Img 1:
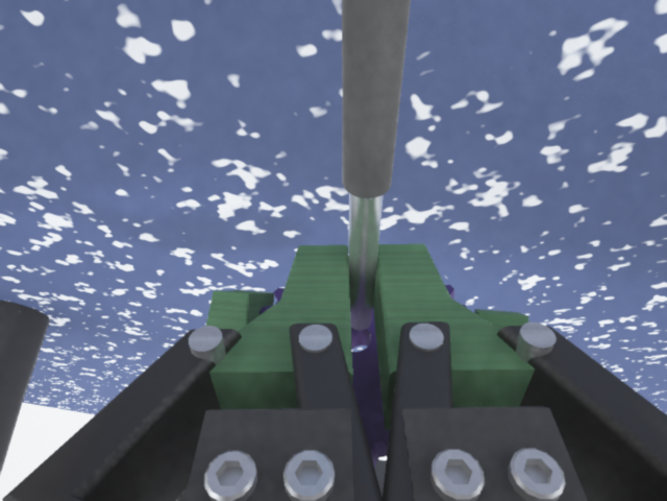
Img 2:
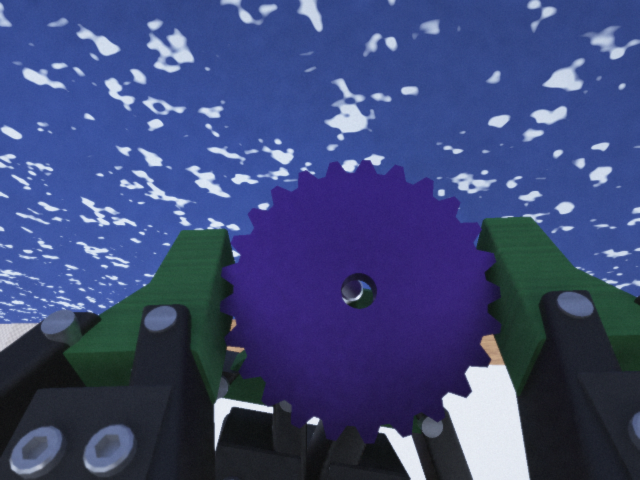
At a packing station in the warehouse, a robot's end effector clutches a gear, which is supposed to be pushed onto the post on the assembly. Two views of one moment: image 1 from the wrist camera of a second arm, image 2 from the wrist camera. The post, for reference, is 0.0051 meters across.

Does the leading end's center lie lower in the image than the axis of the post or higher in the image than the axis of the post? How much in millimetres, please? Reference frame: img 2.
2 mm lower
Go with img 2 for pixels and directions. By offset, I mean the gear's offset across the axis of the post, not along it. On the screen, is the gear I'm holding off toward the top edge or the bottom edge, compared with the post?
bottom
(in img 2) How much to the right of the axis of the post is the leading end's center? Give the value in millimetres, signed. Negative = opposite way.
0
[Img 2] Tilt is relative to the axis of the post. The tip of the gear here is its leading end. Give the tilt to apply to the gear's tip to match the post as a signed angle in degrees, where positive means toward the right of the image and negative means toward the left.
-9°
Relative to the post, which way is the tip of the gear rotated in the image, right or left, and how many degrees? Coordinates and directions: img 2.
Right, 9 degrees
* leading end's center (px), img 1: (356, 338)
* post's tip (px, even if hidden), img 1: (359, 320)
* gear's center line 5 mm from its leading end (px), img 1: (359, 349)
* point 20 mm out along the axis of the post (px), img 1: (357, 363)
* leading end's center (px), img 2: (356, 296)
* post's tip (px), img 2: (351, 288)
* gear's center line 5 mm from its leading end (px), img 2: (358, 293)
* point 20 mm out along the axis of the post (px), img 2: (374, 271)
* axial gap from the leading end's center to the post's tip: 4 mm
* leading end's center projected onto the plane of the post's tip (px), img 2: (352, 298)
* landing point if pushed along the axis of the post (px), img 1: (357, 329)
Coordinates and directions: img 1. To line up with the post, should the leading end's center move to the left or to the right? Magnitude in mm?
0 mm
